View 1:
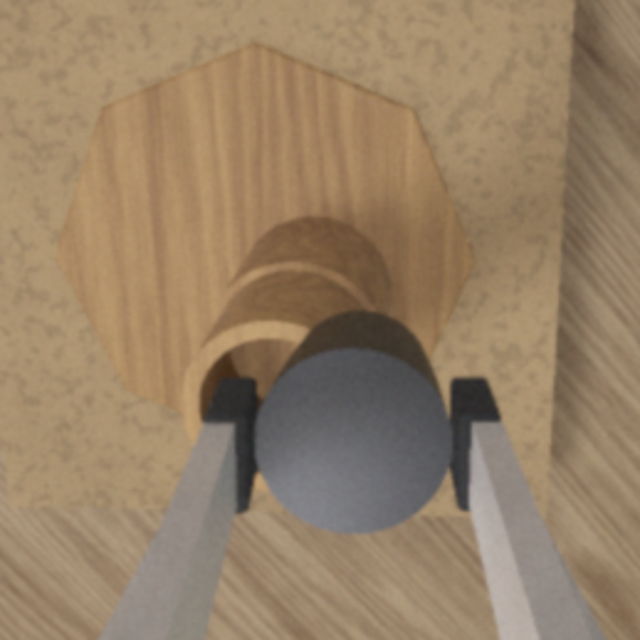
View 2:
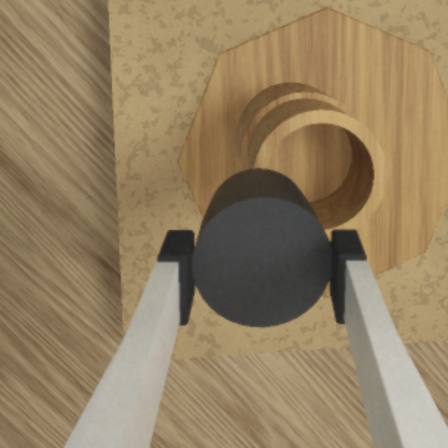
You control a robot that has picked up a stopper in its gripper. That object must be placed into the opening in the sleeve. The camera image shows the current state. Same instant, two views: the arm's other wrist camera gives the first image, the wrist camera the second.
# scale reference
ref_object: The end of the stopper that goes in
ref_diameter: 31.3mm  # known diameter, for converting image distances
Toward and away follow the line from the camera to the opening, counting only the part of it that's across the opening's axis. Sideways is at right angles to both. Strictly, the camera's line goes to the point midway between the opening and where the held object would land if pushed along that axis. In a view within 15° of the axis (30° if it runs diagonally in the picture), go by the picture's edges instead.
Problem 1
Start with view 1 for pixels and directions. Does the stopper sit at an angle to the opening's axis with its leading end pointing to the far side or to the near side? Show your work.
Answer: Leading end at (361, 377)
30 mm back along its center line: (353, 441)
If it were straight, that would be at (347, 455)
The difference has a component of 14.6 px to the near side
At about 5.3 px/mm, that's 14.6 / 5.3 = 2.8 mm
Its tail end leans asin(2.8 / 30) = 5° that way, so its leading end points to the far side
Answer: Far side
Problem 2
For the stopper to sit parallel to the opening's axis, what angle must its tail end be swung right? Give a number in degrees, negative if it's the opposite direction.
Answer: -1
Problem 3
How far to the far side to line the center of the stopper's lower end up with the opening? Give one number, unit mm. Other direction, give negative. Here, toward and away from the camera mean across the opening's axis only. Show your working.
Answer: View 1: leading end at (361, 377), opening at (274, 408)
View 2: leading end at (258, 215), opening at (320, 177)
Let g be the gap along the axis, d the offset away from view 1's camera, and s the offset to the right in view 1
s ≈ 15.5 mm
In view 1 it looks -11.2 mm out along the axis: 0.49 g + 0.87 d - 0.07 s = -11.2
In view 2 it looks -1.7 mm out along the axis: 0.28 g - 0.61 d - 0.74 s = -1.7
Solving: g = 4.3 mm, d = -14.0 mm
Answer: +14.0
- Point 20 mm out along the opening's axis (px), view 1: (256, 459)
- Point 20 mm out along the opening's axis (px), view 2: (333, 195)
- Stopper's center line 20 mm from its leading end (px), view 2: (261, 245)
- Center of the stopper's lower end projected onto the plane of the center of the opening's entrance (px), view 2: (257, 211)
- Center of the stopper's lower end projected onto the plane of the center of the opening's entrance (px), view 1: (362, 368)
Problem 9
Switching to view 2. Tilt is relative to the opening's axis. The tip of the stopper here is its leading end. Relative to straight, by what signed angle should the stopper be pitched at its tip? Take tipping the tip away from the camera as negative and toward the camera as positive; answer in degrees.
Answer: -4°
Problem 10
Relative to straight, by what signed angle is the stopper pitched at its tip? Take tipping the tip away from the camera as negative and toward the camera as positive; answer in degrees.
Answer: +4°
